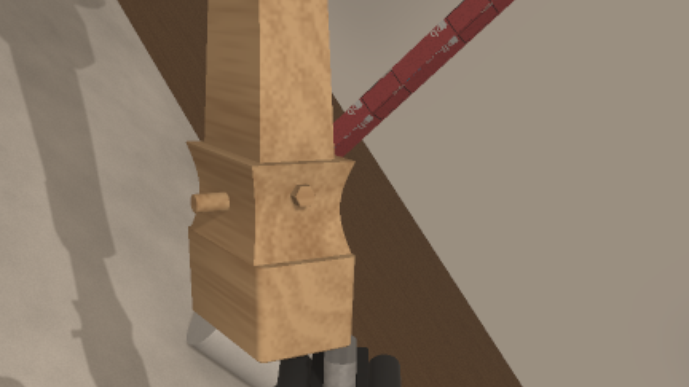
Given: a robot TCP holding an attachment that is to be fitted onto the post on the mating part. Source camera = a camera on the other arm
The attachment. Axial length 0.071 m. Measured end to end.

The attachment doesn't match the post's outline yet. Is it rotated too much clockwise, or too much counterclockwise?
It's rotated too much counterclockwise.
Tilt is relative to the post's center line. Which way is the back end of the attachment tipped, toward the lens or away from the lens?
Toward the lens
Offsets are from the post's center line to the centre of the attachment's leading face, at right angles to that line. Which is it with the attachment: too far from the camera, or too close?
Too far from the camera, 4 mm.
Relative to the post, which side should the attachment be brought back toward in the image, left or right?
Right
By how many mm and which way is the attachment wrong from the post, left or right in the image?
11 mm left
